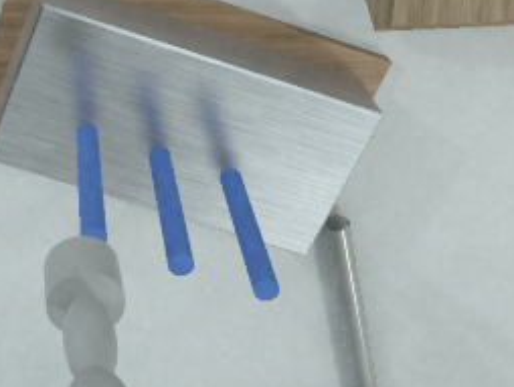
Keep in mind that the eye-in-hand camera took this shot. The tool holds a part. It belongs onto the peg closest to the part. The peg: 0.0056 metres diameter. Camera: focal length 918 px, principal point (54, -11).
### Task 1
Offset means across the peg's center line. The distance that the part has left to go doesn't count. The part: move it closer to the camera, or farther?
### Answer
Farther
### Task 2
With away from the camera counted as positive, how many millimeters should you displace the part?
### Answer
1.9 mm
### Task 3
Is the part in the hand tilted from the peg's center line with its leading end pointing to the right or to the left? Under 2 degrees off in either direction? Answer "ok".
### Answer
left
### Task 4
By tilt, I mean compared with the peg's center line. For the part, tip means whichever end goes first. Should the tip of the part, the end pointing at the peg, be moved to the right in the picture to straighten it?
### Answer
Yes
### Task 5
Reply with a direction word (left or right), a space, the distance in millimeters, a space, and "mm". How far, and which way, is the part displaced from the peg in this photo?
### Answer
left 2.8 mm
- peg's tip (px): (93, 239)
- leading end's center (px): (81, 266)
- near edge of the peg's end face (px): (93, 228)
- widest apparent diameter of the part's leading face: 75 px
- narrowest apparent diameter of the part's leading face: 61 px
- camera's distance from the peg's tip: 19.7 cm
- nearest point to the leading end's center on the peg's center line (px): (96, 273)
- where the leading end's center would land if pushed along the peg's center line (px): (79, 232)
